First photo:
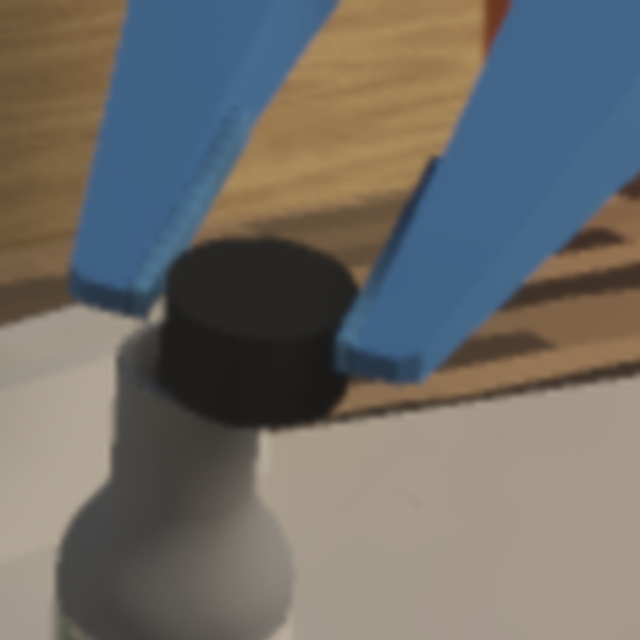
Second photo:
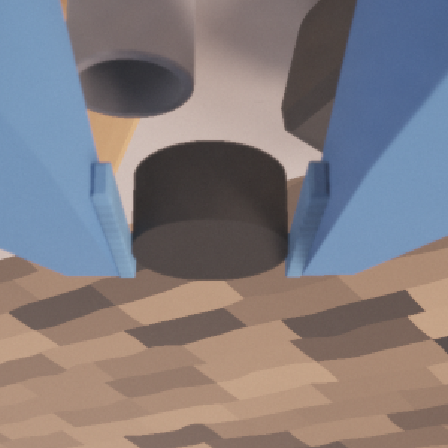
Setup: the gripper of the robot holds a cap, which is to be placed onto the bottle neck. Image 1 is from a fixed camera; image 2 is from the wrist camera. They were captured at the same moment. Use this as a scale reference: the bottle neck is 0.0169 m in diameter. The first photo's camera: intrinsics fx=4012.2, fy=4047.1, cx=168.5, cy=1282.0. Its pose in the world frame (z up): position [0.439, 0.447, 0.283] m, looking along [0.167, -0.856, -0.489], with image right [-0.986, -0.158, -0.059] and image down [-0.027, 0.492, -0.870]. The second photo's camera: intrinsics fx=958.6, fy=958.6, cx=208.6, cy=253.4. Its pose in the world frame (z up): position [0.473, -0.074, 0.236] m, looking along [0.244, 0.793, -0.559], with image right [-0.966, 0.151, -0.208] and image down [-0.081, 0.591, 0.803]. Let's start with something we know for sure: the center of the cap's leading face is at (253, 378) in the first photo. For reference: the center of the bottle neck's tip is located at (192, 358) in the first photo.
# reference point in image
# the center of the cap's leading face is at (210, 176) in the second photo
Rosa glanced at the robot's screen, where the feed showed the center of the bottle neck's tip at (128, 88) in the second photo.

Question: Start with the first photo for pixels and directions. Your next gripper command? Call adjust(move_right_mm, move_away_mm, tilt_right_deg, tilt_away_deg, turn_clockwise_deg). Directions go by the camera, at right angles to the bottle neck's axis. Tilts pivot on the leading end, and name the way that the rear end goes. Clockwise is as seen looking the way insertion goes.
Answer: adjust(-6.9, 13.8, 0, -2, 0)
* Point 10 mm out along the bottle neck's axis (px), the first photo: (198, 280)
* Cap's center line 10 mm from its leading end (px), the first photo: (261, 296)
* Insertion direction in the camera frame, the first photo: [-0.06, 0.68, 0.73]
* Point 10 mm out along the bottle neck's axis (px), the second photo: (126, 158)
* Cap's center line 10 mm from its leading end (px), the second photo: (210, 243)
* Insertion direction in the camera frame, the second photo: [0.00, -0.94, 0.35]
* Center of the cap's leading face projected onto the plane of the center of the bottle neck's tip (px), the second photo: (209, 129)
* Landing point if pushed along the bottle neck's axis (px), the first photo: (247, 435)
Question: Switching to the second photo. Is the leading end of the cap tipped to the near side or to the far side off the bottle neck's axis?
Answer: Far side
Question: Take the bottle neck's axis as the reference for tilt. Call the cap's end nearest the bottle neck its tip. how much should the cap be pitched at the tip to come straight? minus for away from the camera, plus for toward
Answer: +2°
